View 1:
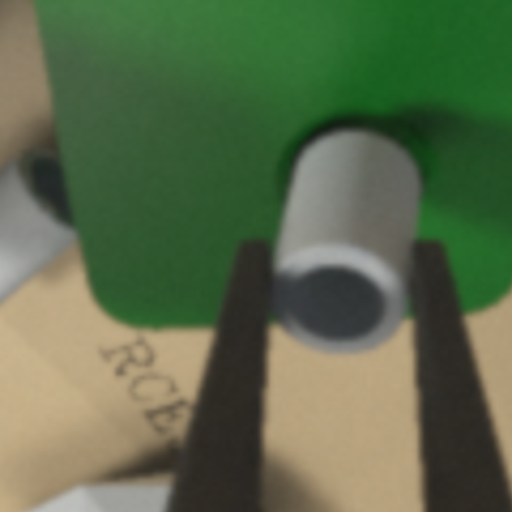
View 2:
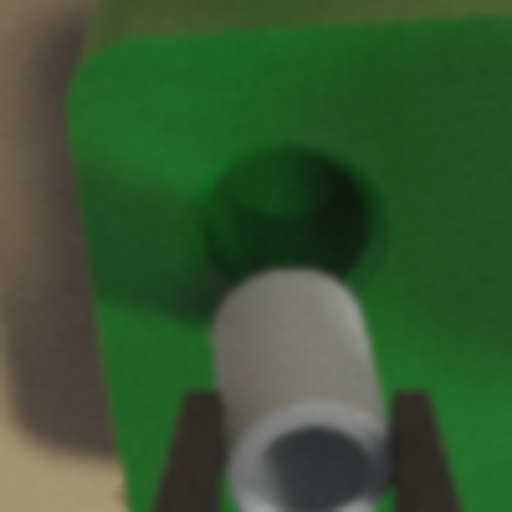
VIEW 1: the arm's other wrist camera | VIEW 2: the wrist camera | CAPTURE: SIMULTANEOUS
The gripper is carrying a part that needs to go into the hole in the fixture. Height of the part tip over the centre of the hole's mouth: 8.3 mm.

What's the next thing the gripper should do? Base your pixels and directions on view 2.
Tilt the part's rear end 6° to the left, pivoting on its tip. Shift the part 4.8 mm toward the viewer. Then push it straight in.
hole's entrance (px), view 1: (358, 181)
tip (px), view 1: (357, 185)
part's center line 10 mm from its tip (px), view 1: (347, 244)
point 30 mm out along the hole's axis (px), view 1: (362, 363)
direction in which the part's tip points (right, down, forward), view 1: [0.10, -0.43, 0.89]
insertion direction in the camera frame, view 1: [0.00, -0.43, 0.90]
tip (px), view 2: (287, 334)
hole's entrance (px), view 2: (285, 234)
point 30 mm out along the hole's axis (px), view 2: (280, 445)
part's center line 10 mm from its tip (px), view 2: (300, 403)
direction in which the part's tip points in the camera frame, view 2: [-0.10, -0.42, 0.90]
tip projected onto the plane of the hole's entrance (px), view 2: (288, 282)
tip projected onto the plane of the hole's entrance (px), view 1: (356, 142)
